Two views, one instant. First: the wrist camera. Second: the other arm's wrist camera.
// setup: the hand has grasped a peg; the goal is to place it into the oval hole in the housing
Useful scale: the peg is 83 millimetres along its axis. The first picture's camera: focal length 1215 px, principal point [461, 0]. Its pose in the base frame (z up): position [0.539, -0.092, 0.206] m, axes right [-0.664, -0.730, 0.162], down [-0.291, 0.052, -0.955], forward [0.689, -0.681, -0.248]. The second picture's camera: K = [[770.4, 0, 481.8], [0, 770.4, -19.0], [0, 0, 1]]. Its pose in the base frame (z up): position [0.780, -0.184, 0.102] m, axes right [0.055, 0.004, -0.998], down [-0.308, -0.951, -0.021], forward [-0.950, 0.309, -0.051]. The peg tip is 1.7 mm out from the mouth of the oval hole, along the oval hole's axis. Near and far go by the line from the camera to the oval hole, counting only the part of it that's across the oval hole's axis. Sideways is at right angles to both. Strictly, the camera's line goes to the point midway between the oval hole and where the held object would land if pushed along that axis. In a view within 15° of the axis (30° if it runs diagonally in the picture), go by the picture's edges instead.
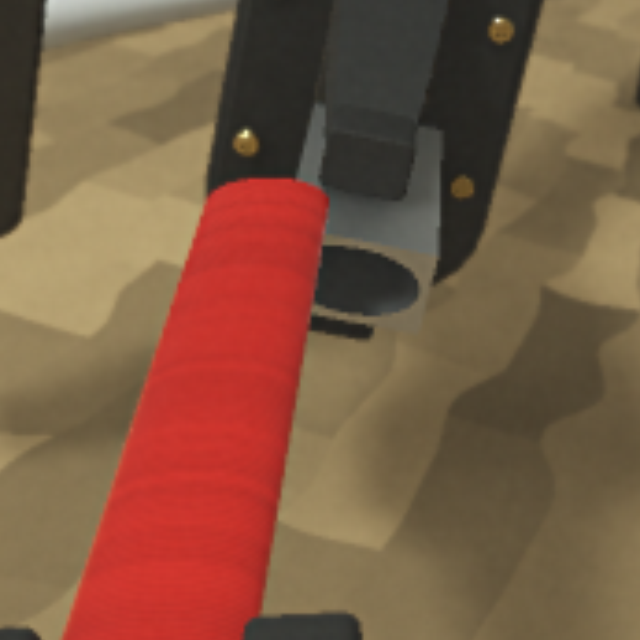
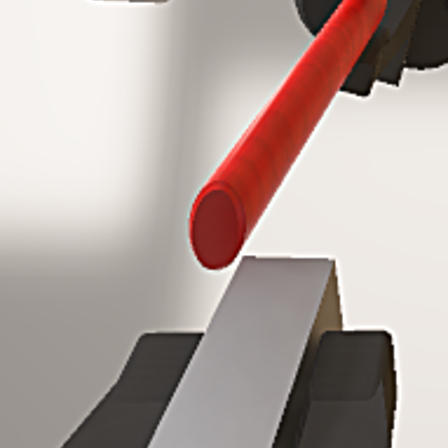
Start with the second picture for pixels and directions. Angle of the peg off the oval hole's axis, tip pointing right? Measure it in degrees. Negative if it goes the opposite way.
-4

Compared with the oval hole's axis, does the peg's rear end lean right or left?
Right

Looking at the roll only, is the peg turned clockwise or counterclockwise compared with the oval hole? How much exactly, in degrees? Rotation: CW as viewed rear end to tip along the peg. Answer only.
Counterclockwise, 16°

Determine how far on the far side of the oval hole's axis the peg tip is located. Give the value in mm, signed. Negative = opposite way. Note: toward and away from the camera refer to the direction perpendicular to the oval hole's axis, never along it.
-7.4

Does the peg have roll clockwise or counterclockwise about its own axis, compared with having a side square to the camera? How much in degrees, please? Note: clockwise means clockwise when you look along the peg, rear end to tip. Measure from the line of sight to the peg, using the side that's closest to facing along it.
Clockwise, 19°
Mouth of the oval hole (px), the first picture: [352, 281]
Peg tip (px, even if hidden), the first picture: [267, 201]
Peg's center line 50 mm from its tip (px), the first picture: [196, 489]
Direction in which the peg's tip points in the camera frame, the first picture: [0.00, -0.42, 0.91]
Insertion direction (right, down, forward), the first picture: [0.00, -0.35, 0.93]
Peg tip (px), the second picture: [214, 230]
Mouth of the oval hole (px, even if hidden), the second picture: [297, 315]
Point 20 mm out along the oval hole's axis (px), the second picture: [331, 223]
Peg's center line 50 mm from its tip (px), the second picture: [325, 66]
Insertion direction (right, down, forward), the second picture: [-0.07, 0.39, -0.92]
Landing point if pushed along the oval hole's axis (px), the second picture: [209, 239]
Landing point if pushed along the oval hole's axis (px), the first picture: [269, 194]
